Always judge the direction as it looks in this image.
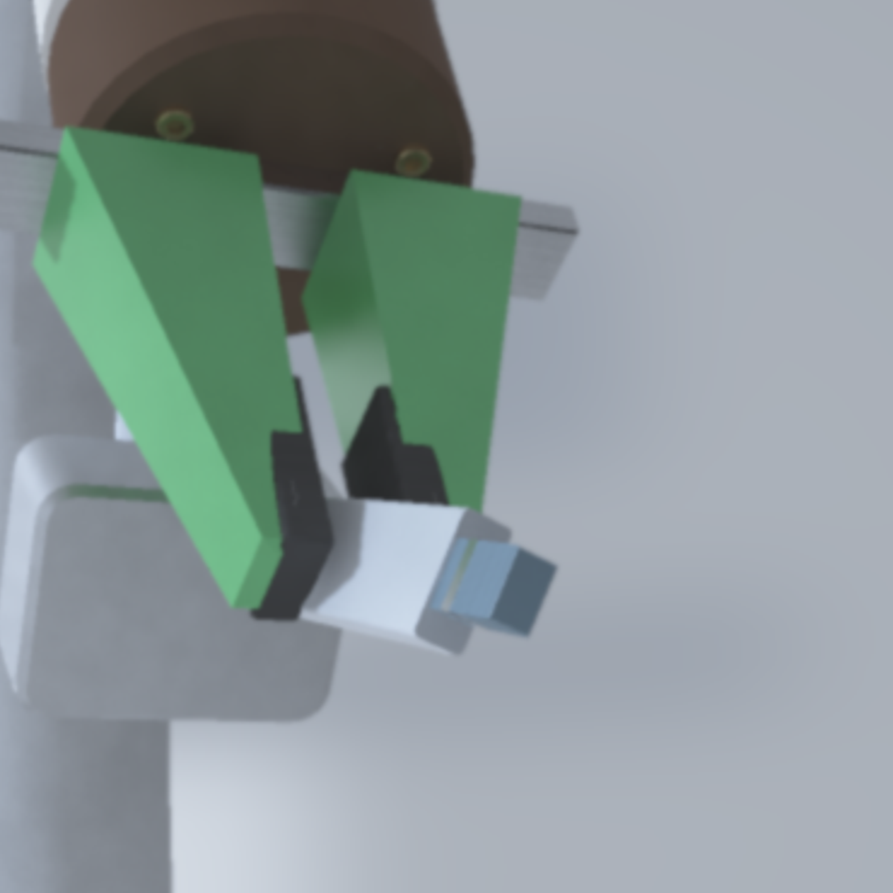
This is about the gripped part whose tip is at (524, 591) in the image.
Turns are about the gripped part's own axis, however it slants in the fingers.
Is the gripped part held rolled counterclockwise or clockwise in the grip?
Clockwise
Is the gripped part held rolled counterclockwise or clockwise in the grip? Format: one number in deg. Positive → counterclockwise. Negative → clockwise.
-19.9
